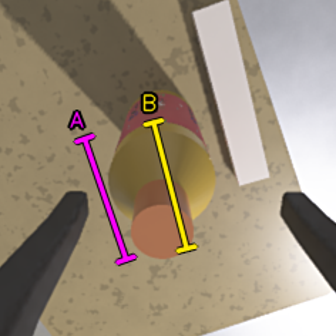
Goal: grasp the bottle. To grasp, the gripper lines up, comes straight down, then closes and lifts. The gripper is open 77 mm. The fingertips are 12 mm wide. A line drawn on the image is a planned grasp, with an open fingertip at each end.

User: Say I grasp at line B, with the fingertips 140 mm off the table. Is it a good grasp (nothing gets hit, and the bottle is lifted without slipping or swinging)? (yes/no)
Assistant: yes
